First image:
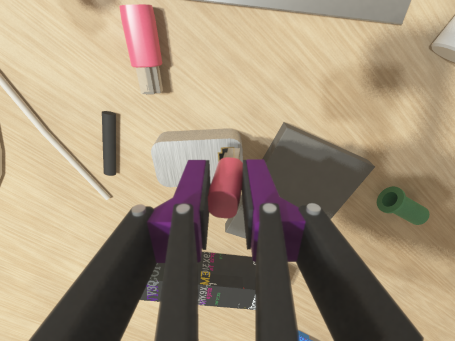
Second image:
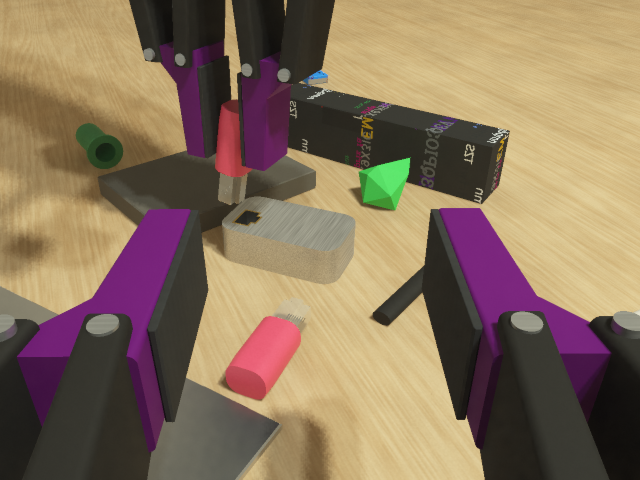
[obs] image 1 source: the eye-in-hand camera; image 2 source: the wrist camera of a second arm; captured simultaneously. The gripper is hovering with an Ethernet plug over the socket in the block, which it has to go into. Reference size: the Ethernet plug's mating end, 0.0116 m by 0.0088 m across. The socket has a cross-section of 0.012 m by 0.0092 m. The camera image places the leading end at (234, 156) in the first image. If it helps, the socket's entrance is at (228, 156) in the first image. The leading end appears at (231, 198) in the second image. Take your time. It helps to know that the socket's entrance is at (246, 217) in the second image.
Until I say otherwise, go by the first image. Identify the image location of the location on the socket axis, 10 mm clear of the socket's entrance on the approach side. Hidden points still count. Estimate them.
(228, 164)
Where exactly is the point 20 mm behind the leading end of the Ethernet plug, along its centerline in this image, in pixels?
(229, 175)
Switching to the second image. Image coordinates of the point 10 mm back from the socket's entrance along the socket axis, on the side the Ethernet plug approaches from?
(245, 198)
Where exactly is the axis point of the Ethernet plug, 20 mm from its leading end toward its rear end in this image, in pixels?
(235, 158)
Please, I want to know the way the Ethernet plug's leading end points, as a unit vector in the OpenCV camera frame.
[-0.17, 0.82, 0.54]
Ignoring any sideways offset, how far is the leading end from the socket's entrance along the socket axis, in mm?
12.8 mm
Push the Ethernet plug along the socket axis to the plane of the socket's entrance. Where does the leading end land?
(232, 222)
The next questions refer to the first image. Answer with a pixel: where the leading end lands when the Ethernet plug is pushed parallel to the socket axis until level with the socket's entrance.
(233, 147)
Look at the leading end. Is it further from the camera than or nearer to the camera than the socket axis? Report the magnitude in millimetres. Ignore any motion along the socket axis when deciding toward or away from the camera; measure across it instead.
6.4 mm nearer
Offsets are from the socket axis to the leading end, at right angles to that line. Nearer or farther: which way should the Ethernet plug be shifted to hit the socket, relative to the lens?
Farther
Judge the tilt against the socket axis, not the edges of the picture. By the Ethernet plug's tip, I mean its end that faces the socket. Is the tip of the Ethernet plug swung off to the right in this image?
Yes.
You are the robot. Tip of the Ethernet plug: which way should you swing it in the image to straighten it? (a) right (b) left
b
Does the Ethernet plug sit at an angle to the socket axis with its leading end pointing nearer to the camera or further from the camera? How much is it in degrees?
3 deg nearer
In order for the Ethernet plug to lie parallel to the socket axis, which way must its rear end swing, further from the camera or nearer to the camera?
nearer
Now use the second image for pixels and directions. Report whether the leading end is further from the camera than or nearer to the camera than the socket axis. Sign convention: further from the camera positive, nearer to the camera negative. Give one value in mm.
-3.6
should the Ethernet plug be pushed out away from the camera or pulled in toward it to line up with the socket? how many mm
pushed out away from the camera, 3.6 mm
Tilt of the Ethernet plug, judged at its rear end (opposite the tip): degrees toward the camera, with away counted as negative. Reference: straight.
2°
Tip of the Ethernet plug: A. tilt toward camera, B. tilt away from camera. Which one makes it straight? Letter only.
A
